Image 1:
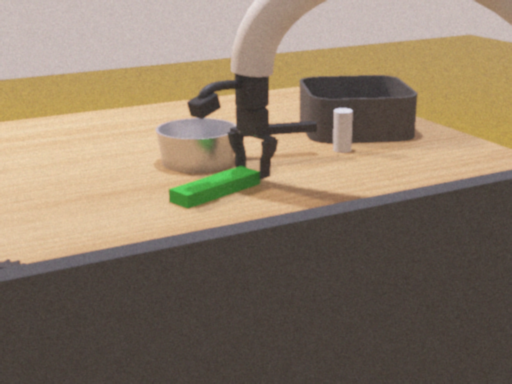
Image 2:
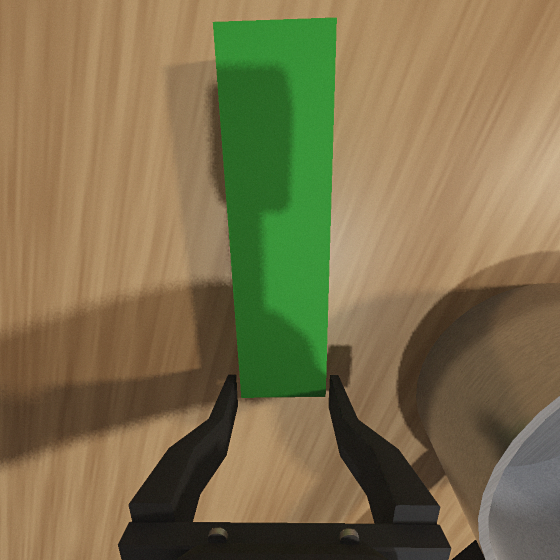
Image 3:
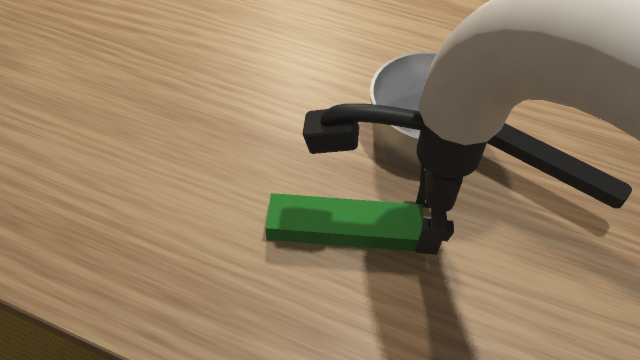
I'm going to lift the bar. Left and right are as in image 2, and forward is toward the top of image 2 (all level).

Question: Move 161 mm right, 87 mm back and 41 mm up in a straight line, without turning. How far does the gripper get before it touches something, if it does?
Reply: About 4 mm
